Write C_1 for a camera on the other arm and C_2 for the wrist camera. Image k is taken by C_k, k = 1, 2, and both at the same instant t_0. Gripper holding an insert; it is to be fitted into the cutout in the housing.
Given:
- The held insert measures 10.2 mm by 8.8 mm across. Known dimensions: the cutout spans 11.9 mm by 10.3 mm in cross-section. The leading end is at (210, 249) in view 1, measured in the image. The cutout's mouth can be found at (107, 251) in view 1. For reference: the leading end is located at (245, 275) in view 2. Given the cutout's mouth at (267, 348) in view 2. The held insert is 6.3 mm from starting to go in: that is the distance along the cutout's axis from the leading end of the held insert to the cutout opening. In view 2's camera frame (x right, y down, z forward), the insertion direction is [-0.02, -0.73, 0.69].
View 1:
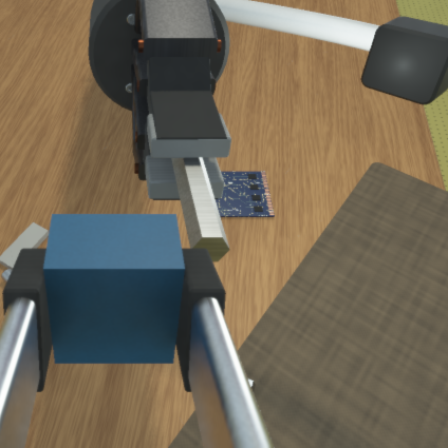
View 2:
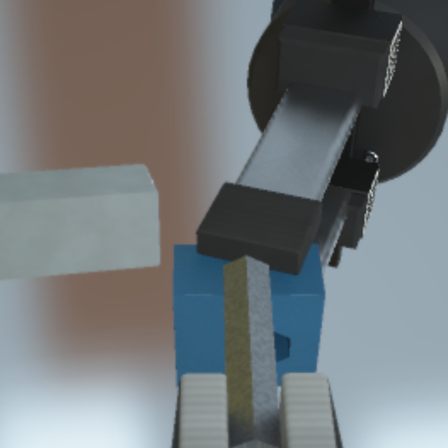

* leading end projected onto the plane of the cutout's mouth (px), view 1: (214, 267)
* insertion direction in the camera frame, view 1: [0.00, 0.59, -0.81]
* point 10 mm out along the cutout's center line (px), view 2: (269, 381)
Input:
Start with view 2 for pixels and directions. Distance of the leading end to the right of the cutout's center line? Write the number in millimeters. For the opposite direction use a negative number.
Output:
-3.4
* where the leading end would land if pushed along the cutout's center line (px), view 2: (244, 254)
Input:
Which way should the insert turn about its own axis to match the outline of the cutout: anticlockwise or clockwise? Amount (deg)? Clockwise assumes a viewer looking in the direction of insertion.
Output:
0 degrees
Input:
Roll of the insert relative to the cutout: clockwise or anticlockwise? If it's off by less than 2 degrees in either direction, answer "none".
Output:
none
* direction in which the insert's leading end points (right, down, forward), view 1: [0.02, 0.59, -0.81]
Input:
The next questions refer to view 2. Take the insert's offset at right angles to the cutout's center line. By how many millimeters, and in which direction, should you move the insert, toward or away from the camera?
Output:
26.9 mm away from the camera
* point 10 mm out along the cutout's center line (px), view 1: (107, 223)
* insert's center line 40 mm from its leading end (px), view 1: (188, 163)
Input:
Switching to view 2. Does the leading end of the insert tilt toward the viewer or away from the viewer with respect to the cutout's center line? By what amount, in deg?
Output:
toward, 1 degree
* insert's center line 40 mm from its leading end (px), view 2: (252, 435)
